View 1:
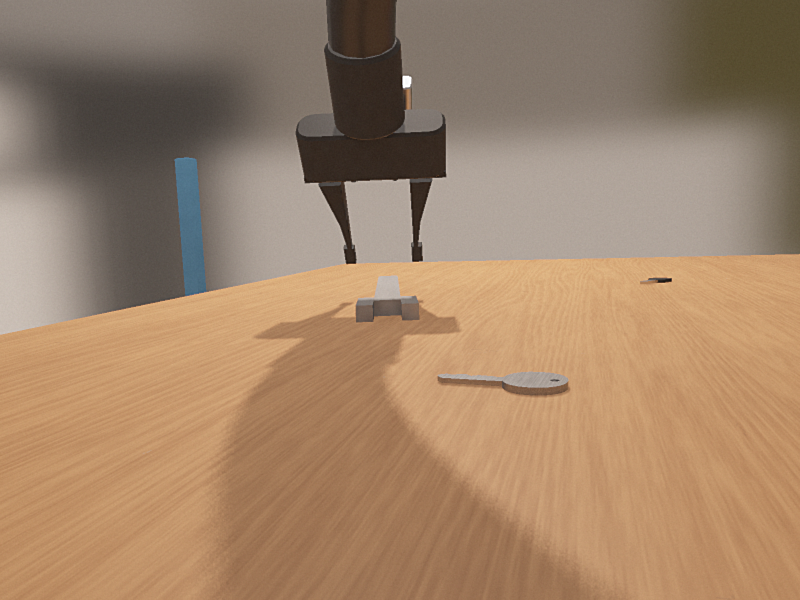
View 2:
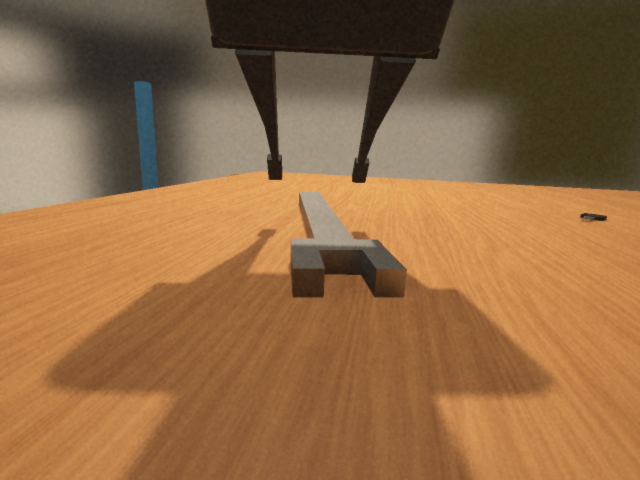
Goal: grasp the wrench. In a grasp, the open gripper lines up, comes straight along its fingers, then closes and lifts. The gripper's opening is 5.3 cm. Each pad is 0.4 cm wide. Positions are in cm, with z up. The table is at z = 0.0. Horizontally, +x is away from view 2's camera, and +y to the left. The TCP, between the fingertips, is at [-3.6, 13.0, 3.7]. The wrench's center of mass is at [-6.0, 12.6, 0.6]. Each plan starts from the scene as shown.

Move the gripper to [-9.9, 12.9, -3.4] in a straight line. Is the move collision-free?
No

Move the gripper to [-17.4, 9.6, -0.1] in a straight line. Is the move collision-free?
No

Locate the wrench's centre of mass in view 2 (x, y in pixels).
[321, 224]

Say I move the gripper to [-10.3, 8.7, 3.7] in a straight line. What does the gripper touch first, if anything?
Nothing

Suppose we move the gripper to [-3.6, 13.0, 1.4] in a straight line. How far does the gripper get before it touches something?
All the way

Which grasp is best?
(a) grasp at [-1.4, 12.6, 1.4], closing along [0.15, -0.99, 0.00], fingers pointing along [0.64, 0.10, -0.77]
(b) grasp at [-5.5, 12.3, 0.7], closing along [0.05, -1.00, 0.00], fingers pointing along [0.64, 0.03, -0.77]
(b)

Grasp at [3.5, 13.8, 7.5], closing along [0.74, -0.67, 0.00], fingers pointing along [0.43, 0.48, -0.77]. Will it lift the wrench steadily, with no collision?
No.

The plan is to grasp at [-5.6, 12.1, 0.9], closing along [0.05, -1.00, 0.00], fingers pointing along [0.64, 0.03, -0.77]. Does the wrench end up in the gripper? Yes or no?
Yes

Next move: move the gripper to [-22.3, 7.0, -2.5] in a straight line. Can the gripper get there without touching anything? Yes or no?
No
